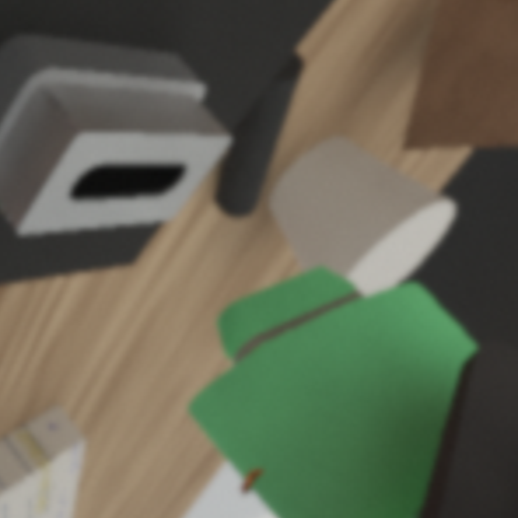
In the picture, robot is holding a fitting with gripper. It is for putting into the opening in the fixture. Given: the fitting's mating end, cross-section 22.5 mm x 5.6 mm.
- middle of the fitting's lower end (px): (272, 294)
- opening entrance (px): (131, 181)
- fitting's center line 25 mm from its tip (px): (404, 443)

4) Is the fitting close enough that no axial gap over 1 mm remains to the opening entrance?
no
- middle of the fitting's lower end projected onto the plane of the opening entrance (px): (151, 153)
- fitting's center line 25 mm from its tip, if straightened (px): (407, 443)

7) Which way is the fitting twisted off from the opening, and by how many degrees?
Counterclockwise, 18°

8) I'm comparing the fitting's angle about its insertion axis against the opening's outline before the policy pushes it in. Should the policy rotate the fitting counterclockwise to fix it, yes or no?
No.

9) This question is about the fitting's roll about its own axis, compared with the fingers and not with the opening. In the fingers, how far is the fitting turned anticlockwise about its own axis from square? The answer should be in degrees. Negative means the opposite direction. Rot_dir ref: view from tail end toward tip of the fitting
21

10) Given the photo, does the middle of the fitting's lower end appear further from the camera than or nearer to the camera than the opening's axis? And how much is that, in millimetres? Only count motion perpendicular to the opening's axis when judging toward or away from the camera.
nearer, 2.2 mm

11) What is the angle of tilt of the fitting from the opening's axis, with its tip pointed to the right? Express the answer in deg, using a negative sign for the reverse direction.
0

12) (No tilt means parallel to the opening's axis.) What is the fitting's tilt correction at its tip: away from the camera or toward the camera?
The tip needs 4° toward the camera.

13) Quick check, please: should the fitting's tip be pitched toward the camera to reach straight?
Yes

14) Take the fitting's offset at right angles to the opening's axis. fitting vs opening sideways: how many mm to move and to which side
4.4 mm, left

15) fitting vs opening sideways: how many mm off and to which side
4.4 mm, right
